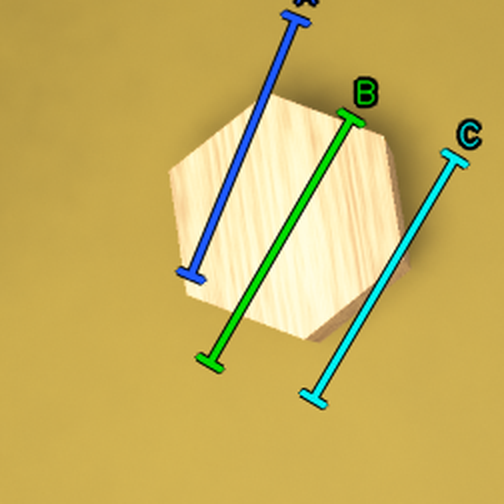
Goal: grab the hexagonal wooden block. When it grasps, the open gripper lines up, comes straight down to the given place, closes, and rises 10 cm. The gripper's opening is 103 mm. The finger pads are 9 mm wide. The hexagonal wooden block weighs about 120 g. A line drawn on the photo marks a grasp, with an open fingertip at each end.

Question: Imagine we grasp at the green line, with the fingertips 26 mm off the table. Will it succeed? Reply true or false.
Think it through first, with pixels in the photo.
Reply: Open fingertips: (209, 363) and (351, 117)
Way in: clear.
The fingers overlap it by 12 mm from their tips.
Width at the pads: 79 mm
Once gripped, the pads press on it about 5° from head-on.
Weight: about 120 g
Center of mass: (294, 221), 0 mm horizontally from the middle of where it's gripped
The pads can hold that.
Answer: true
